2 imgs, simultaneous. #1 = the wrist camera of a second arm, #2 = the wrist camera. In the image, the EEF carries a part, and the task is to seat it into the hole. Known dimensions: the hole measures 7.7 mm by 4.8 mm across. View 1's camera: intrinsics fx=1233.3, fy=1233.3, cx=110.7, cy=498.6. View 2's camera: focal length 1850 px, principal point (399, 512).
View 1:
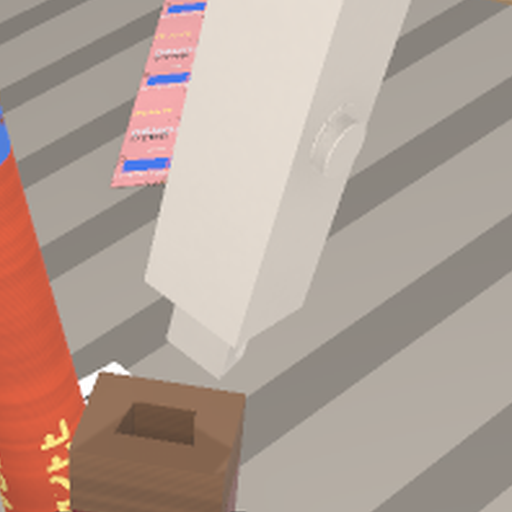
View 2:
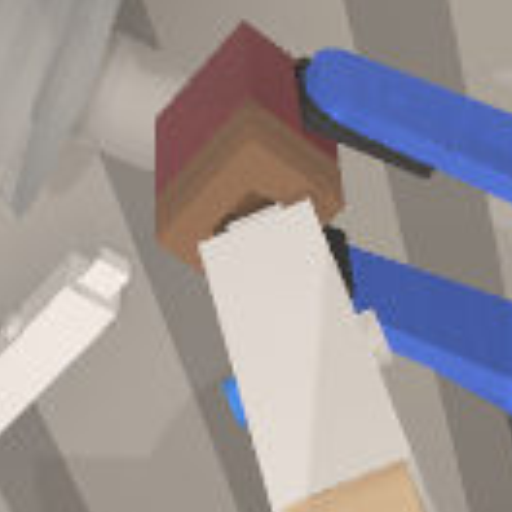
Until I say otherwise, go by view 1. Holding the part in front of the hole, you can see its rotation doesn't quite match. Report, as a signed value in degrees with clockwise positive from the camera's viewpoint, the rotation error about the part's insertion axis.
+30 degrees

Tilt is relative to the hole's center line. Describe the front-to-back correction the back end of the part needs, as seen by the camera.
Leaning away from the camera

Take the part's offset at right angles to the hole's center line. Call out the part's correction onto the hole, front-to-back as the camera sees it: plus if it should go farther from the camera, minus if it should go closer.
-1 mm

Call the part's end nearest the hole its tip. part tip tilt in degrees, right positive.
-10

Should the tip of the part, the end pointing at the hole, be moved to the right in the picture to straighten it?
Yes

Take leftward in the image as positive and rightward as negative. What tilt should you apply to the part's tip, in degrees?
-10°

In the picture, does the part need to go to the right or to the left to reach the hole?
It needs to go to the left.

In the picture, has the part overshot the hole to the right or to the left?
It has overshot to the right.

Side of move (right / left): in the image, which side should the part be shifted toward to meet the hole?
Left
